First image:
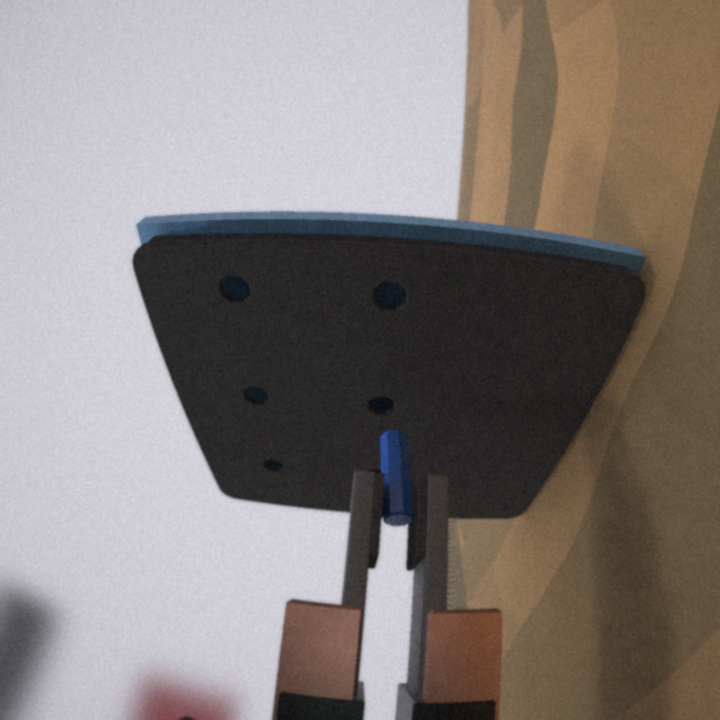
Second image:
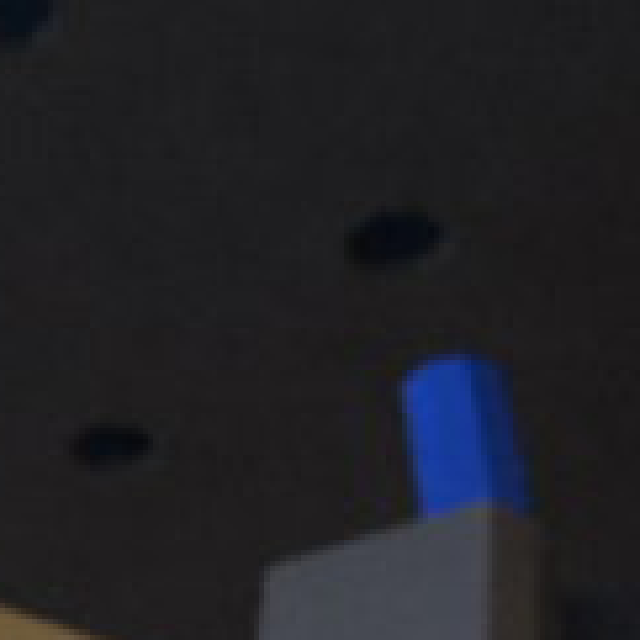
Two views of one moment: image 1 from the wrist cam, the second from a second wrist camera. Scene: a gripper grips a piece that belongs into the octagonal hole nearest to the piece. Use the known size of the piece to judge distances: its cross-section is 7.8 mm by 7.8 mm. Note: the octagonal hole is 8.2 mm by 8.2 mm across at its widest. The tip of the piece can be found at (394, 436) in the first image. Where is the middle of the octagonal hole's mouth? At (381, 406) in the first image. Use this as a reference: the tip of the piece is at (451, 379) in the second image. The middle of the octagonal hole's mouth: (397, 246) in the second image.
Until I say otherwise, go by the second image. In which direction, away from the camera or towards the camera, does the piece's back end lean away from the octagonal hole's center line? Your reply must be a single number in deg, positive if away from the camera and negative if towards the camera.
3

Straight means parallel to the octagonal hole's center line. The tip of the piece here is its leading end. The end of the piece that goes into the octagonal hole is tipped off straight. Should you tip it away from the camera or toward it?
away

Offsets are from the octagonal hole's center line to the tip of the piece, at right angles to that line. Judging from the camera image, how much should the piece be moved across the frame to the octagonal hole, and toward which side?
3.2 mm toward the left

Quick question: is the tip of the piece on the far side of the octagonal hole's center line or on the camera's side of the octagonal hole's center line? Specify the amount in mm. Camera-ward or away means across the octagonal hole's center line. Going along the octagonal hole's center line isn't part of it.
Far side, 2.7 mm

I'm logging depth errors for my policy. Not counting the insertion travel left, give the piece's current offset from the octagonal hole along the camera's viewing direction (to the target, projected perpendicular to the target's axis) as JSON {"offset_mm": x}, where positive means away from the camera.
{"offset_mm": 2.7}
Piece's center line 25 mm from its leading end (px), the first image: (398, 513)
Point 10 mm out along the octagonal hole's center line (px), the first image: (380, 431)
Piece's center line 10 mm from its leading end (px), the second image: (471, 492)
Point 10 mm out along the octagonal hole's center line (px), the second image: (407, 341)
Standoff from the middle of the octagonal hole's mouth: 12.2 mm
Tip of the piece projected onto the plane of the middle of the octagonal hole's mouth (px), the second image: (436, 262)
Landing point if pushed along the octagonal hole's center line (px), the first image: (395, 405)
